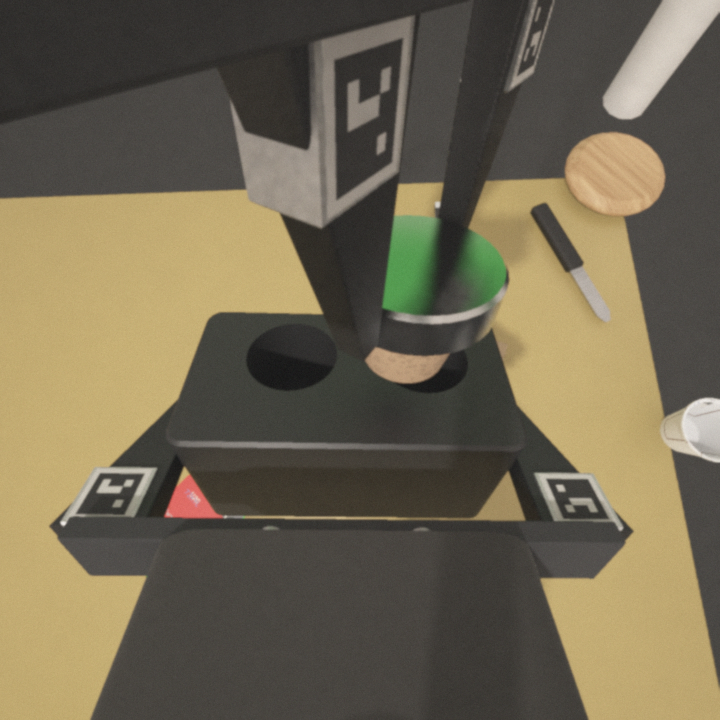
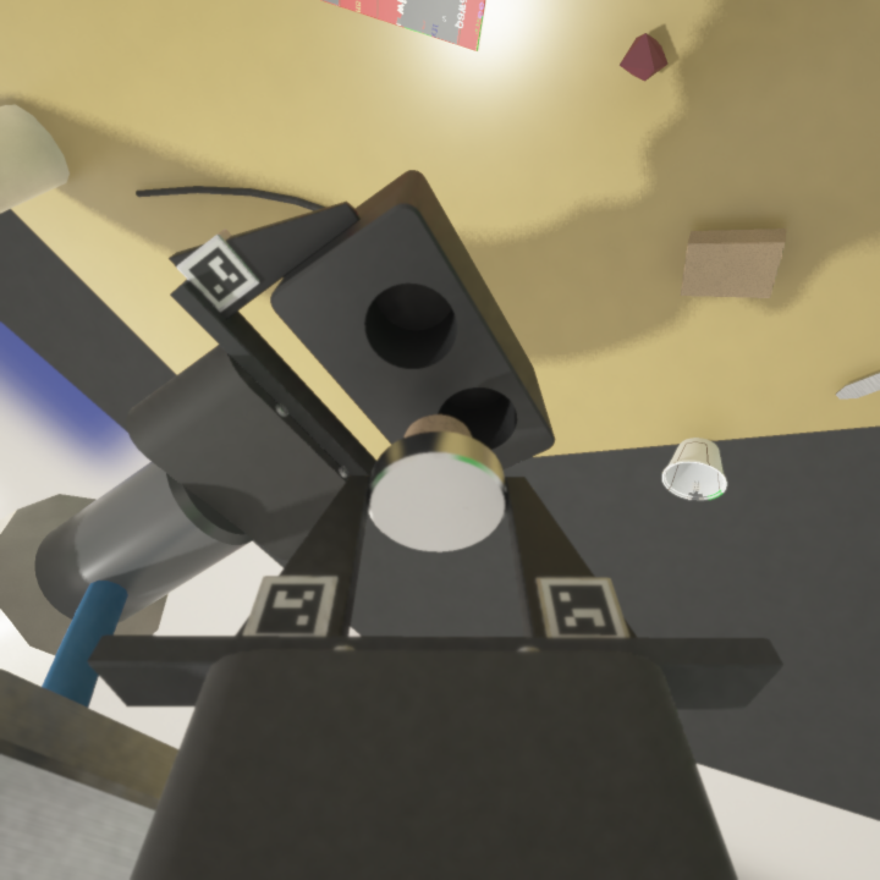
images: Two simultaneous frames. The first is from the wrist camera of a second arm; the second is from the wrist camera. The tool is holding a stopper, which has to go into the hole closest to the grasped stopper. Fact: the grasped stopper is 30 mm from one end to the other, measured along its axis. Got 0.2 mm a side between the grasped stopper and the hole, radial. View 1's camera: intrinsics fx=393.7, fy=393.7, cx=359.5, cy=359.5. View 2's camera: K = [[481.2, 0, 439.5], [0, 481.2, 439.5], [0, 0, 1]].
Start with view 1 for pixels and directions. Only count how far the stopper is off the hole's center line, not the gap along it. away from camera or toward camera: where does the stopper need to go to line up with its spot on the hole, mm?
away from camera, 12.5 mm

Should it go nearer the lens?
No

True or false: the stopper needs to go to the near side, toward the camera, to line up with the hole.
False

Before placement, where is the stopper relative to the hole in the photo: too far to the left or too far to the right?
It's too far to the left.

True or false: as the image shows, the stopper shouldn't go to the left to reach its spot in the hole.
True

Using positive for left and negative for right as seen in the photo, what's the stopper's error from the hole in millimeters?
+6.1 mm
